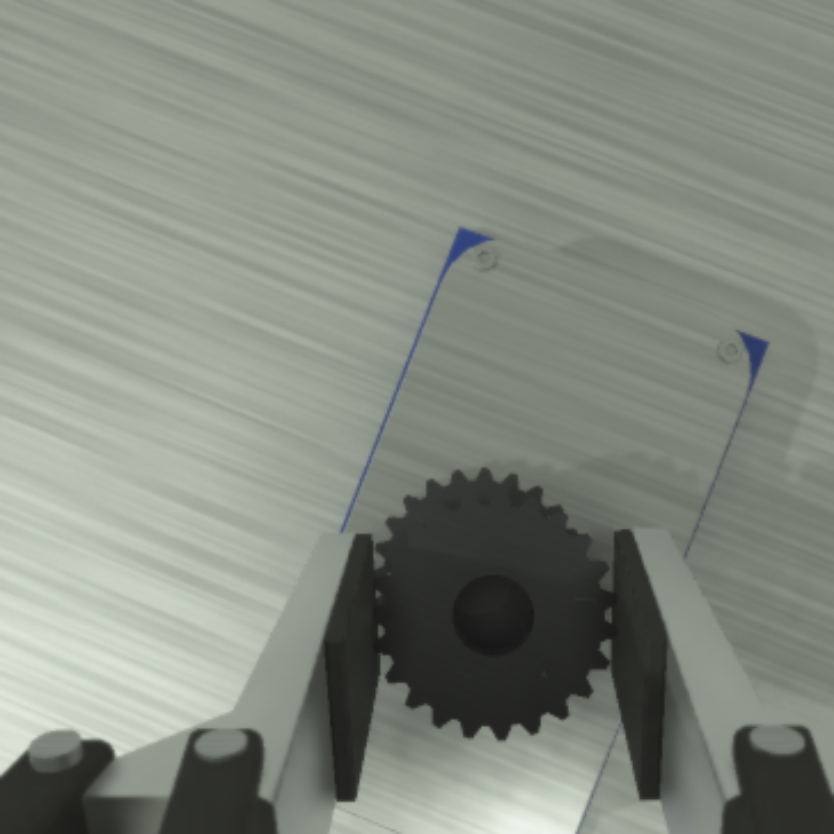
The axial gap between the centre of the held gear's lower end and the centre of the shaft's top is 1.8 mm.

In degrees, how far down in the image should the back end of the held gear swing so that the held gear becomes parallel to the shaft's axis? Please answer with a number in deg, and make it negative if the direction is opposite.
0
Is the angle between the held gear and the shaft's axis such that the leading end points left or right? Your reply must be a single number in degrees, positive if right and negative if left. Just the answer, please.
0
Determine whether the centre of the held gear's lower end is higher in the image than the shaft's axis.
No
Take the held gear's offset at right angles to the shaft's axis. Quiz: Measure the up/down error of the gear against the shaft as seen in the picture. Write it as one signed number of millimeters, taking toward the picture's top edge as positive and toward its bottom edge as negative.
-5 mm
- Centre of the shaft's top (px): [476, 578]
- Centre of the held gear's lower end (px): [493, 611]
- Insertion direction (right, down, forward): [0.05, 0.03, 1.00]
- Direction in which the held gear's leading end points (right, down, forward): [0.04, 0.03, 1.00]
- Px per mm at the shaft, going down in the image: 6.8
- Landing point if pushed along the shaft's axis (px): [493, 610]
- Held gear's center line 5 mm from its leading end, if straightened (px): [492, 614]
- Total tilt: 1°
